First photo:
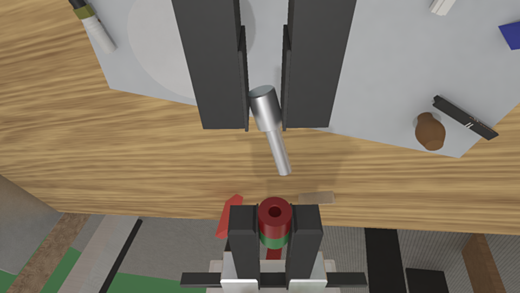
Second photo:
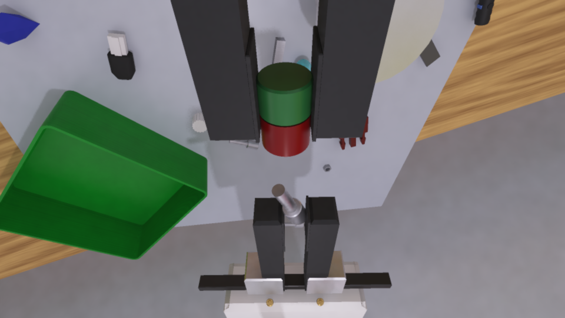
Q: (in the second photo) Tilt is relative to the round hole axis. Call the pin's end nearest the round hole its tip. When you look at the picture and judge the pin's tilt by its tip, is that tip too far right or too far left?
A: The tip is too far left.
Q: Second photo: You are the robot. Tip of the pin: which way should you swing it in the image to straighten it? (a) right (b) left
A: a
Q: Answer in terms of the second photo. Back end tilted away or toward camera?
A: away
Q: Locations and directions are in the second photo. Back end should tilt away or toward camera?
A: toward
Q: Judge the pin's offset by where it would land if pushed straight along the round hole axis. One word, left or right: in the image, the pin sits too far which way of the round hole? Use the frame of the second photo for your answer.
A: left
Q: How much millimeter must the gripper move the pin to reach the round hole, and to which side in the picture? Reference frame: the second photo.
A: 4 mm to the right
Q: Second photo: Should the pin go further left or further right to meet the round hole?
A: right
